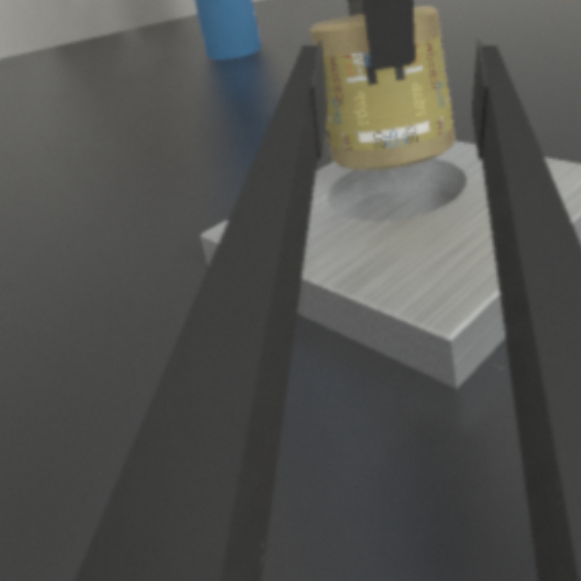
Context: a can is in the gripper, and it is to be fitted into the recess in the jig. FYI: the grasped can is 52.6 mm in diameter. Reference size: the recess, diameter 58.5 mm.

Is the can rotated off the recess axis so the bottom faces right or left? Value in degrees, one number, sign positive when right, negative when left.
0
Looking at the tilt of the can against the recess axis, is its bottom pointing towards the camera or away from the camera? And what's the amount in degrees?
towards, 8 degrees
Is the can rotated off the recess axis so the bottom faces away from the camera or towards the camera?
towards
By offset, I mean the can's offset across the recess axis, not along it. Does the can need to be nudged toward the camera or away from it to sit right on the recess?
Toward it
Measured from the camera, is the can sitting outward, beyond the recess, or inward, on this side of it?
Outward
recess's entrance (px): (397, 186)
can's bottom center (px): (394, 152)
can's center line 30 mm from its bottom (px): (383, 82)
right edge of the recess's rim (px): (465, 175)
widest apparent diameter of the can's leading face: 115 px
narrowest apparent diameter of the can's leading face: 29 px
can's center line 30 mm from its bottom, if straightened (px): (384, 84)
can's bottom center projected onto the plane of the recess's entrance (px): (398, 179)
